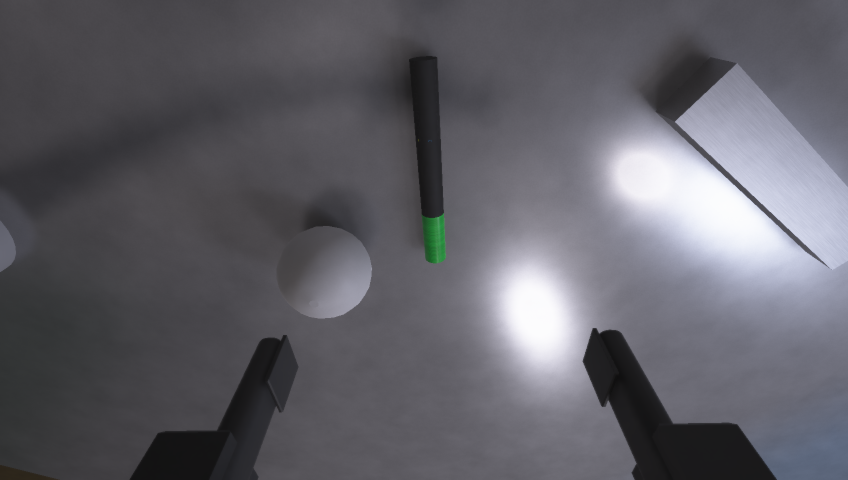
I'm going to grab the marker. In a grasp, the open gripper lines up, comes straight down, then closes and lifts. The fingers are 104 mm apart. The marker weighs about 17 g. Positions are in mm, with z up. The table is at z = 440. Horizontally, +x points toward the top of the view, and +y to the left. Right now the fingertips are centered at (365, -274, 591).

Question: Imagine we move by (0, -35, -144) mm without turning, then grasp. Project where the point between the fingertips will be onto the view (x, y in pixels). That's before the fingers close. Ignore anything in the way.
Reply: (484, 177)

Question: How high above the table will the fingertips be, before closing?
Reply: 7 mm

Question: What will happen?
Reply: It's held firmly, and lifts cleanly.

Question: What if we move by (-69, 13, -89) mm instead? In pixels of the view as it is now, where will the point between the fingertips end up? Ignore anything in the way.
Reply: (413, 309)

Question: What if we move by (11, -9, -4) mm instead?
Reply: (464, 317)
